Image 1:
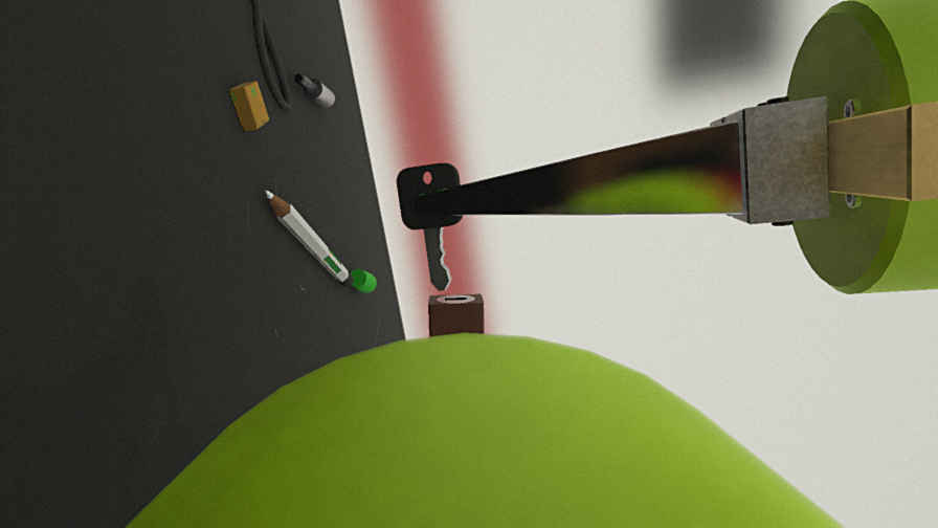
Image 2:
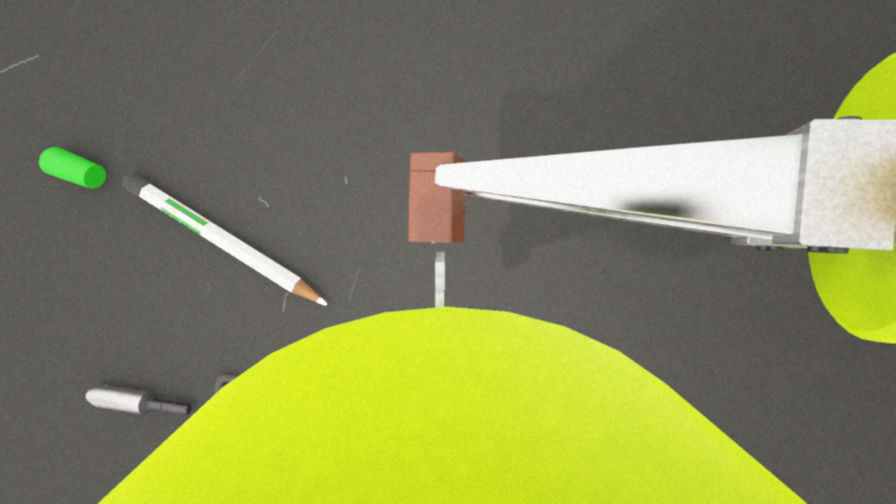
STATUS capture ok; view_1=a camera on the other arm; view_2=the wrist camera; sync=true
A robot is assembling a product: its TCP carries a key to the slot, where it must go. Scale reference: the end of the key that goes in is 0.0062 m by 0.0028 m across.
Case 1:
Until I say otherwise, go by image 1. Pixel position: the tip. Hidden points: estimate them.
[442, 289]
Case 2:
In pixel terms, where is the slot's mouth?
[455, 299]
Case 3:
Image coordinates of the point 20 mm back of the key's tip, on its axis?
[434, 226]
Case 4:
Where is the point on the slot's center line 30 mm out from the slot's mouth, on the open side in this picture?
[453, 203]
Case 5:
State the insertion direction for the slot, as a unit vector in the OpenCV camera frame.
[0.02, 0.99, 0.15]
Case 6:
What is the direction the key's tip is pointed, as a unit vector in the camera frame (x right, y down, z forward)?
[0.13, 0.98, 0.14]
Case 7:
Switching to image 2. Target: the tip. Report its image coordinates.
[440, 251]
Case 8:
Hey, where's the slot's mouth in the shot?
[437, 242]
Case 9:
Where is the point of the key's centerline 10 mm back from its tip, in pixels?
[439, 282]
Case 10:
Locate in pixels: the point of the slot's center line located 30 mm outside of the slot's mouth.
[434, 338]
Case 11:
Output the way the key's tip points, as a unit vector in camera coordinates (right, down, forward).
[0.01, -0.99, -0.13]
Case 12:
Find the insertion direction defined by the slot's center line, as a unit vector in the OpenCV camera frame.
[0.03, -1.00, -0.03]
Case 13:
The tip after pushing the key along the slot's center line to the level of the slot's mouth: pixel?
[440, 242]
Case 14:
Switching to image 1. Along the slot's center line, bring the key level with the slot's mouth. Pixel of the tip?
[442, 299]
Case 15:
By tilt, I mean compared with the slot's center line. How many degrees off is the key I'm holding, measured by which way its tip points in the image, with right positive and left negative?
6°
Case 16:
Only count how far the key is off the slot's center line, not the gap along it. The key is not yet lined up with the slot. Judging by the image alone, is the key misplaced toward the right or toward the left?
Toward the left
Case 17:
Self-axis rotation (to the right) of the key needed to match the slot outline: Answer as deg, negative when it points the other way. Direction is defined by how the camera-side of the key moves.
17
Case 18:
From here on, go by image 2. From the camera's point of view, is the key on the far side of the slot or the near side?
The far side
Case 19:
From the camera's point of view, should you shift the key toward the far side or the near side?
The near side
